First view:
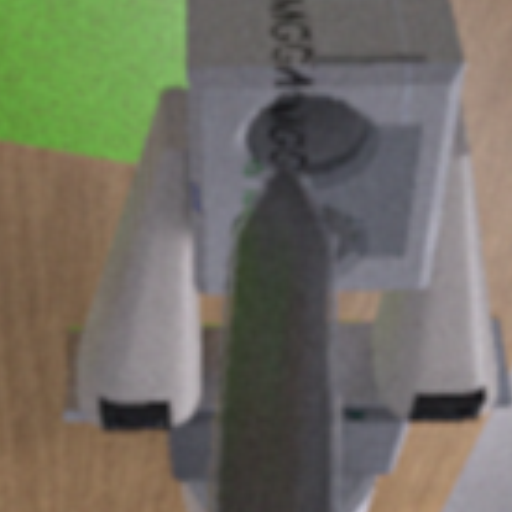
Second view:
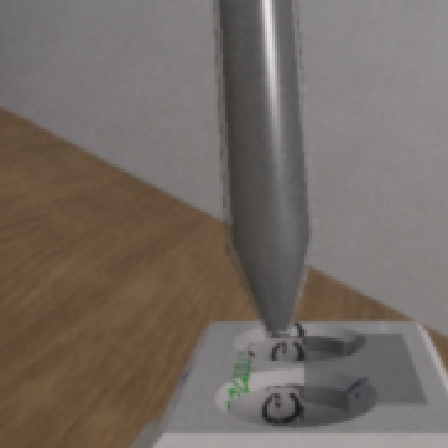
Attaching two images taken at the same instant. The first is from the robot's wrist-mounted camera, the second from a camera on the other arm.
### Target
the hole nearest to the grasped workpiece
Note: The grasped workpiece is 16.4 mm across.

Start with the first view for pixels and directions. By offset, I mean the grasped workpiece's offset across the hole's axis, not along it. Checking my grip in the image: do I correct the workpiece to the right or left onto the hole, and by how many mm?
Right, 4.1 mm
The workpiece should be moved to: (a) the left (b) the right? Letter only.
b
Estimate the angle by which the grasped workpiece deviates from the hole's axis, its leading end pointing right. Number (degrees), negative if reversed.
4
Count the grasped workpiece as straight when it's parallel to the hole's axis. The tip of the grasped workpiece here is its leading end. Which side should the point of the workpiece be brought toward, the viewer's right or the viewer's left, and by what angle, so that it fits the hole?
The viewer's left, 4°
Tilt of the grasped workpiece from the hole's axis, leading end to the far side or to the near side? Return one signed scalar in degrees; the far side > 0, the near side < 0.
7
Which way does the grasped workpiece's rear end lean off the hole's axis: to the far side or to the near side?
near side
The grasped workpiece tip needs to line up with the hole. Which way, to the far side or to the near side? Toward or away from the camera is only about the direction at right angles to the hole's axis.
near side
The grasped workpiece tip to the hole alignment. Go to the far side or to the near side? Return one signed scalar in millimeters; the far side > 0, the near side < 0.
-4.3
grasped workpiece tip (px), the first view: (284, 174)
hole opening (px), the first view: (307, 144)
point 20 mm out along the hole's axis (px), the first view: (317, 246)
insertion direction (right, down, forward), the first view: [-0.03, -0.63, 0.77]
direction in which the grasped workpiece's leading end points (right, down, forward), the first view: [0.05, -0.54, 0.84]
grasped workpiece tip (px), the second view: (278, 335)
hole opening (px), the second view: (300, 340)
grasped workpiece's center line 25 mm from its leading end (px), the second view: (267, 184)
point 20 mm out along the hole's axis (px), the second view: (300, 222)
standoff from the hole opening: 2.1 mm
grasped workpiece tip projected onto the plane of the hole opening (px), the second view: (277, 348)
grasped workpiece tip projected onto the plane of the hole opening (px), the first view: (283, 164)
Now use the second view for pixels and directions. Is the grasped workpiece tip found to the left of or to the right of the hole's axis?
left
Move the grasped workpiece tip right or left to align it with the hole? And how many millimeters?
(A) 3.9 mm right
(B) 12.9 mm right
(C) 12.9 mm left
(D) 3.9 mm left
A
